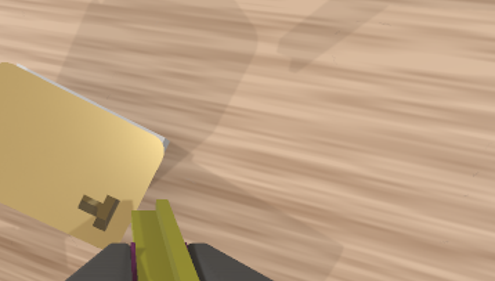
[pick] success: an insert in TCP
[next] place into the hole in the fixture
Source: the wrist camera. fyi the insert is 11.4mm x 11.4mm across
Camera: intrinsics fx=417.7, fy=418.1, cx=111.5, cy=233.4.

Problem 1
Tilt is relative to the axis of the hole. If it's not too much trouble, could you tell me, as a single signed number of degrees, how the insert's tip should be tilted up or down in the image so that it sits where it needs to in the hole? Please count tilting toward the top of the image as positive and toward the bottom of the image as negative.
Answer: -8°

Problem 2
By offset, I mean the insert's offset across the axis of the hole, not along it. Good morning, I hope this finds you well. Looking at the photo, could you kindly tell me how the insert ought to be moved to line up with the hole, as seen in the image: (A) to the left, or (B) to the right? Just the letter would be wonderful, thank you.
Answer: A

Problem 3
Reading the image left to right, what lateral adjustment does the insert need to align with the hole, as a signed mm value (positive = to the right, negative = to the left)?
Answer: -17.2 mm

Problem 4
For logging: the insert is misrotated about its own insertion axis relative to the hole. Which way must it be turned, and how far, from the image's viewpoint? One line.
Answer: clockwise 26 degrees

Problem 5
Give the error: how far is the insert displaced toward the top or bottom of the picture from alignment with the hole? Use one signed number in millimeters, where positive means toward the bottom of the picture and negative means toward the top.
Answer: -1.6 mm

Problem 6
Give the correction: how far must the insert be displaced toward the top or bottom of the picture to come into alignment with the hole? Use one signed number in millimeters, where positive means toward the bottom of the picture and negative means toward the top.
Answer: +1.6 mm
